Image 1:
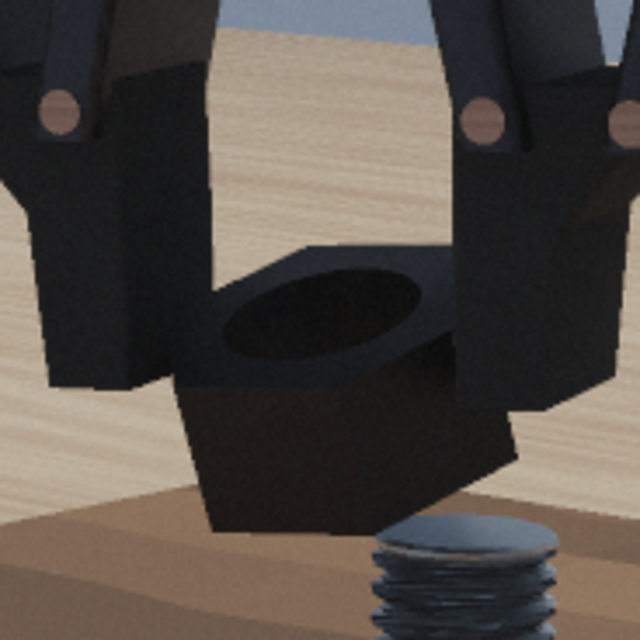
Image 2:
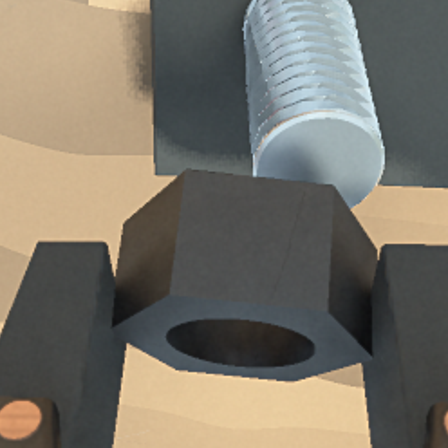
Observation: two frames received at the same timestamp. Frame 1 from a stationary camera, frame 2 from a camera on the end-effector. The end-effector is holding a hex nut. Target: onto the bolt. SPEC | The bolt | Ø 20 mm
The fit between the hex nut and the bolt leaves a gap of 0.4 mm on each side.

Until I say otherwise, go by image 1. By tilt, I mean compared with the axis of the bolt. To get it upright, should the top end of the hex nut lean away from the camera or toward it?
away
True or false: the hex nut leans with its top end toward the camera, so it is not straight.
True
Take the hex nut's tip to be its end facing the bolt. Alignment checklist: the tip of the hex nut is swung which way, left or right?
right
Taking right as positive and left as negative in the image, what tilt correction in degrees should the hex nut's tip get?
-13°
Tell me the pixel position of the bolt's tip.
[464, 530]
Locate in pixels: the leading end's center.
[357, 458]
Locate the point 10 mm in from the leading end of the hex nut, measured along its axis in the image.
[336, 374]
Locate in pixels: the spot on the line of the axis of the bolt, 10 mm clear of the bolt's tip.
[466, 436]
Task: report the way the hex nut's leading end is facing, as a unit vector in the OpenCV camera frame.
[0.22, 0.90, 0.38]
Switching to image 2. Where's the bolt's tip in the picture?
[318, 171]
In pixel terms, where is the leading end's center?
[251, 234]
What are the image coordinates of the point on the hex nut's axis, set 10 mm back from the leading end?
[245, 298]
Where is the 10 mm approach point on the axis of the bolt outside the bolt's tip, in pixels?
[325, 217]
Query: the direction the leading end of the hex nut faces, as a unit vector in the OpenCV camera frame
[0.09, -0.95, 0.31]
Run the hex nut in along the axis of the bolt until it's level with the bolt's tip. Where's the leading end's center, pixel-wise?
[249, 199]
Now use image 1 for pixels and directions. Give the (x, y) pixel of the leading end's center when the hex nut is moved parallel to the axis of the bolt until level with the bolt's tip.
[356, 530]
